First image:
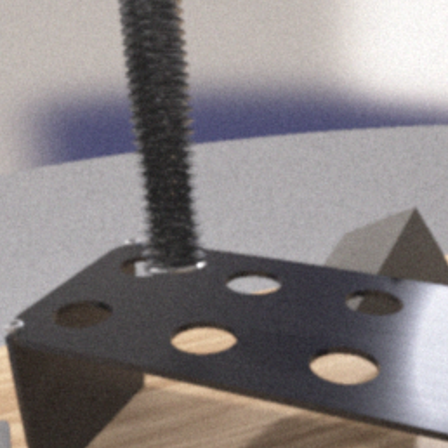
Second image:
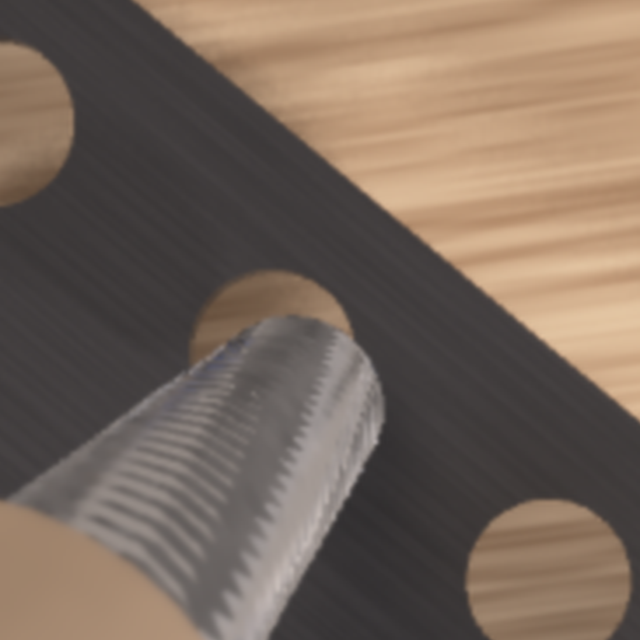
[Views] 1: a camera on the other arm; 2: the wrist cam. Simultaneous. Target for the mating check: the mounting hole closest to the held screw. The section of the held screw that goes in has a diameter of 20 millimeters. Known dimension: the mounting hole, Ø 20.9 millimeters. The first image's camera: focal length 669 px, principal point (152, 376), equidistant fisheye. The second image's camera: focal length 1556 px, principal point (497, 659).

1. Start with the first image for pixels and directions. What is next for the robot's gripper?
Swing the held screw's back end 2° right and 16° towards the camera, pivoting on its tip. Move the held screw 8 mm right and 6 mm towards the camera. Then slide it straight in.
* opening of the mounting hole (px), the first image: (203, 336)
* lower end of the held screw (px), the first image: (175, 269)
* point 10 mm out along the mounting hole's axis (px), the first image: (202, 307)
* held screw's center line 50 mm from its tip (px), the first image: (160, 106)
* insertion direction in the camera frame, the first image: [0.06, 0.85, 0.53]
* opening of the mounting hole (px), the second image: (271, 353)
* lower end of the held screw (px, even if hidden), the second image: (297, 400)
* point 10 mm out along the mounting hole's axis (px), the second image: (257, 342)
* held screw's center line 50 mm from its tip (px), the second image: (197, 515)
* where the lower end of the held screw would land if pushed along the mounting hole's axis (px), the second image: (321, 416)
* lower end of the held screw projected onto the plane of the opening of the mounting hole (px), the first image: (178, 328)
